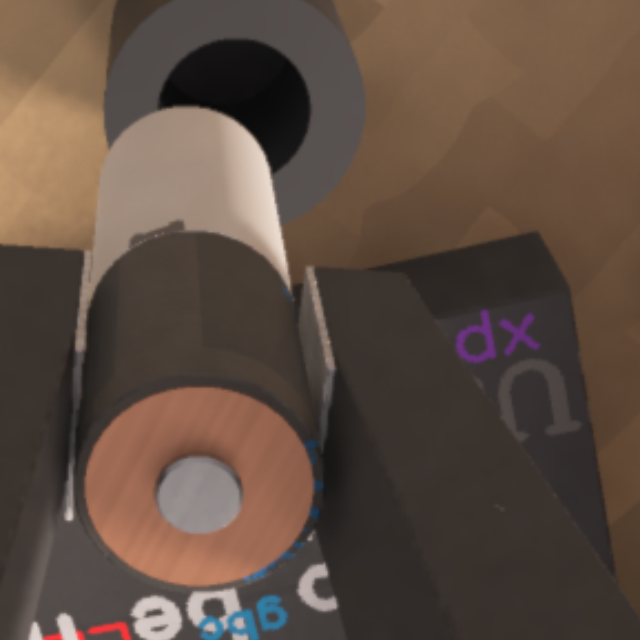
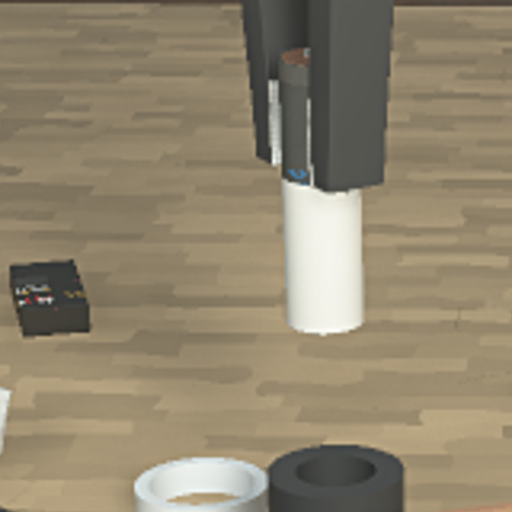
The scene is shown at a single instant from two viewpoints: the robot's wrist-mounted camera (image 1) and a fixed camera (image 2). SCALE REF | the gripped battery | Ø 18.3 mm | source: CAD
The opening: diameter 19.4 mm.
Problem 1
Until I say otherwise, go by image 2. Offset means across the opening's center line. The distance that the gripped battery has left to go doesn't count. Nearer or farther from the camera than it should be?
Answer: farther
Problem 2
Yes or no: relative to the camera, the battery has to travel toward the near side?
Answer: Yes
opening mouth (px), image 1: (233, 113)
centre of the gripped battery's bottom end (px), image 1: (184, 187)
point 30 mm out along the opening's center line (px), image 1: (245, 193)
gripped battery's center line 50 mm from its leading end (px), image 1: (194, 396)
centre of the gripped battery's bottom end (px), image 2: (325, 321)
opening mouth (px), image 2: (335, 470)
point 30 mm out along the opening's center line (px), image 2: (332, 354)
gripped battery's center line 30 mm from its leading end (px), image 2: (321, 201)
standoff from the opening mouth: 36 mm
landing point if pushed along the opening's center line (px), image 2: (329, 459)
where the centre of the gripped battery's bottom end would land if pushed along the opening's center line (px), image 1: (180, 93)
